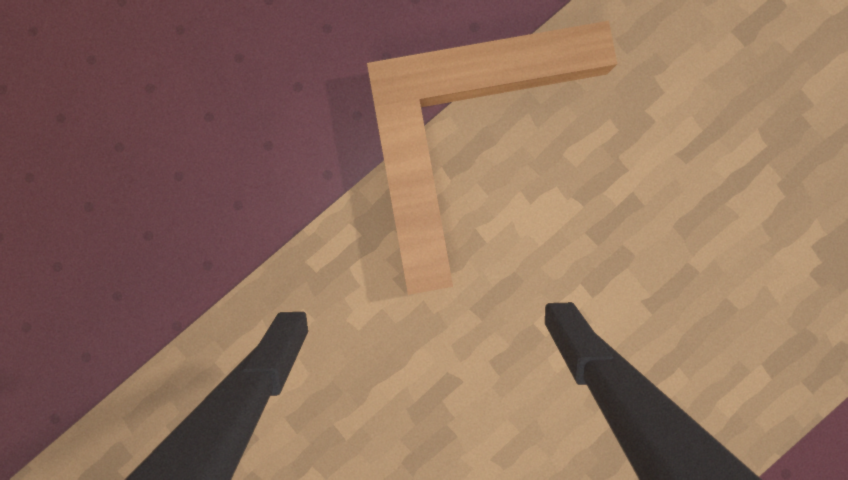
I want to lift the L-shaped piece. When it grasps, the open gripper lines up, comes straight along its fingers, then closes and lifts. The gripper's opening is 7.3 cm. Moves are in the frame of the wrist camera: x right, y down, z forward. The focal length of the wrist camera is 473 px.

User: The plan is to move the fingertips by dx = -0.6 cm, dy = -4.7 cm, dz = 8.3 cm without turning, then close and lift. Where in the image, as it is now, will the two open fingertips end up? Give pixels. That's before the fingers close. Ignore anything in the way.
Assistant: (336, 195) and (487, 190)

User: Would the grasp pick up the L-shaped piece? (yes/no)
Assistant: yes

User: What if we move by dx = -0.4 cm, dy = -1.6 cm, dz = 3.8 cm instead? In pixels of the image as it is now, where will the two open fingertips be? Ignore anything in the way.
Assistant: (322, 264) and (510, 257)

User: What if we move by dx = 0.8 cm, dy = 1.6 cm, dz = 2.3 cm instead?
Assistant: (346, 355) and (551, 348)

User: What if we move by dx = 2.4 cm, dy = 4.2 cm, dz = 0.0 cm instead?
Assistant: (385, 459) and (621, 450)

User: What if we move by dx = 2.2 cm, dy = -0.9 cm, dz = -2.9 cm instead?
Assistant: (366, 306) and (663, 296)

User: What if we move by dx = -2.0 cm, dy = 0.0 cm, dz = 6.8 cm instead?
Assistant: (299, 296) and (461, 290)

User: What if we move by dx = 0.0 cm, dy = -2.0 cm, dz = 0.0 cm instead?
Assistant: (307, 256) and (544, 248)

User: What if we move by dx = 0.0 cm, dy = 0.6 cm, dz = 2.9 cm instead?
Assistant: (326, 324) and (524, 317)

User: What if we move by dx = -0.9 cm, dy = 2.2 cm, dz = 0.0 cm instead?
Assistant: (277, 394) and (514, 385)
